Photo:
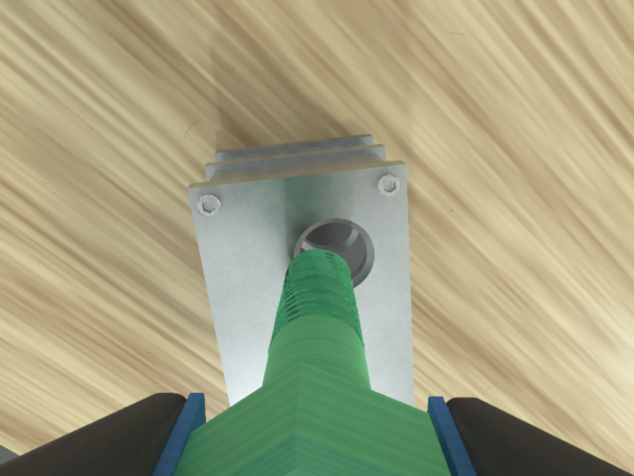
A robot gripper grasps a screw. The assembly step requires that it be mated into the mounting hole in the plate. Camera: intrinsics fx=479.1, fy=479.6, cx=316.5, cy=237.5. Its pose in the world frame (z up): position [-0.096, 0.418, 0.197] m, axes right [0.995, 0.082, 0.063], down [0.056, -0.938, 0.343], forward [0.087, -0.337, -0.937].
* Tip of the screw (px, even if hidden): [317, 279]
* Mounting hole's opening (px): [334, 257]
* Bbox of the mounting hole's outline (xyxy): [300, 224, 368, 287]
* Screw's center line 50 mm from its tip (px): [316, 365]
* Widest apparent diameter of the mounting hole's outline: 68 px
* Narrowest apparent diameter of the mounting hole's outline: 62 px
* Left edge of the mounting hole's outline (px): [300, 263]
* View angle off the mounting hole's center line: 23°
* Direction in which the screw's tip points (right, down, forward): [0.01, -0.26, 0.97]

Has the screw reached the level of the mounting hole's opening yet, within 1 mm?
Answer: No
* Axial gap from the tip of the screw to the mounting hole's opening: 6 mm
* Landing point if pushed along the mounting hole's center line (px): [316, 271]

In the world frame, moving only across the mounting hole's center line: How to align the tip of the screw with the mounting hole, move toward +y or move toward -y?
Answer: +y

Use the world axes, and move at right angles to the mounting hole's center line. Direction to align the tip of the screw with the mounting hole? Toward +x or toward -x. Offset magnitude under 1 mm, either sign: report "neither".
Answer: +x

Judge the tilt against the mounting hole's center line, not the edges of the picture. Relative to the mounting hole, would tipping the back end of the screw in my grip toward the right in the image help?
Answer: Yes

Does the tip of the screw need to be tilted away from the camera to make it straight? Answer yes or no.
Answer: no

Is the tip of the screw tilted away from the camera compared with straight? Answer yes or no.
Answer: yes

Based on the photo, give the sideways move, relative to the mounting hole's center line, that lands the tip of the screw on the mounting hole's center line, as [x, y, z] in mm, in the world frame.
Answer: [5.0, 5.0, 0.0]

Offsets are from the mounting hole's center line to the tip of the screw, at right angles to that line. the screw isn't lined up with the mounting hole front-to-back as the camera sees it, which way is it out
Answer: back, away from the camera

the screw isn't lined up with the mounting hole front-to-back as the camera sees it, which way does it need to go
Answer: forward, toward the camera

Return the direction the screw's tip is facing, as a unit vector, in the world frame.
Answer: [0.08, -0.09, -0.99]
